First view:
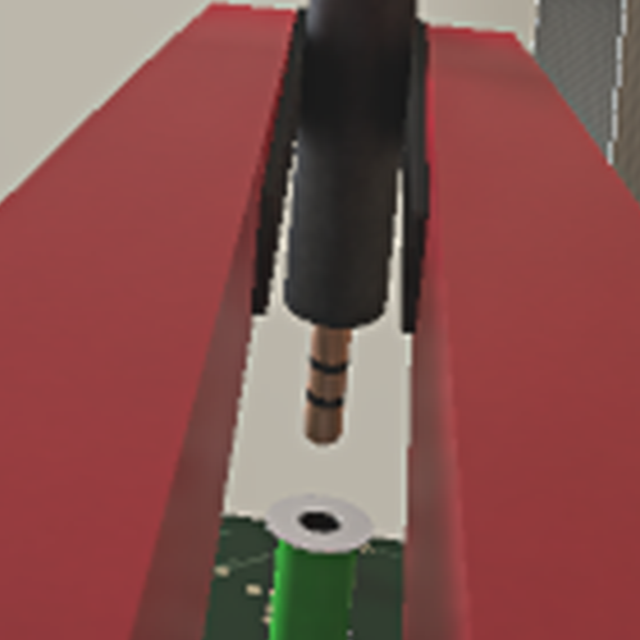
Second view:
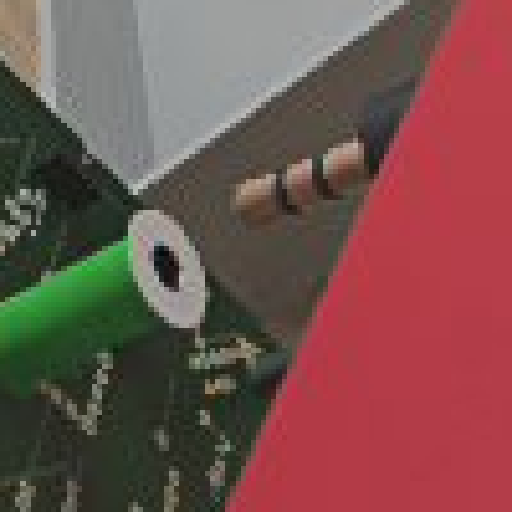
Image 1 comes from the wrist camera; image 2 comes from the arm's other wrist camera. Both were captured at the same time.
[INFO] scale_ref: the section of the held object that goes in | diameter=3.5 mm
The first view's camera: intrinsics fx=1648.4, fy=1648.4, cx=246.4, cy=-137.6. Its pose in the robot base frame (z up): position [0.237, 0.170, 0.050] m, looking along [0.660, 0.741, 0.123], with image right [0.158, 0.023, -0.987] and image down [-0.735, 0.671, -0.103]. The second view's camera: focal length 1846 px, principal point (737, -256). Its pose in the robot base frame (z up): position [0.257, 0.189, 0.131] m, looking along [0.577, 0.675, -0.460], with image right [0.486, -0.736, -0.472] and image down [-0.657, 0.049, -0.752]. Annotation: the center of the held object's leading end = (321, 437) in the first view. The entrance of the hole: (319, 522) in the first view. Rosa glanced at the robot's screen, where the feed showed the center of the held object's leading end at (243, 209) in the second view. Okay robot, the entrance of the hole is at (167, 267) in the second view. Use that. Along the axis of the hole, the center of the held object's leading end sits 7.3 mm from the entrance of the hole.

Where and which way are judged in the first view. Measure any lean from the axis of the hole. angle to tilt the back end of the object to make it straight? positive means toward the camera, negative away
-9°

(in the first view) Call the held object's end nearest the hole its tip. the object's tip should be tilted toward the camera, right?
yes

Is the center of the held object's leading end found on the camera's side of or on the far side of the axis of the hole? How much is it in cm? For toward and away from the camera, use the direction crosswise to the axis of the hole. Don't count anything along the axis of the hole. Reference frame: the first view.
0.1 cm to the far side
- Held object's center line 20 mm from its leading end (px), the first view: (340, 239)
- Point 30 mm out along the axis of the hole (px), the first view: (351, 200)
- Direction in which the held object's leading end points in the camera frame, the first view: [-0.07, 0.96, 0.28]
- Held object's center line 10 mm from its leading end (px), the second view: (350, 167)
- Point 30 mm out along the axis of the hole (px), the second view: (497, 95)
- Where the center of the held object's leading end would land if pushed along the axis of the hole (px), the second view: (164, 250)
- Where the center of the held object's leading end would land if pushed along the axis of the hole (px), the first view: (314, 514)

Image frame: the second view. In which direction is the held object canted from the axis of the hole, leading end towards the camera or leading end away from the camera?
Away

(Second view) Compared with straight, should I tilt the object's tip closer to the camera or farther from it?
Closer to the camera.
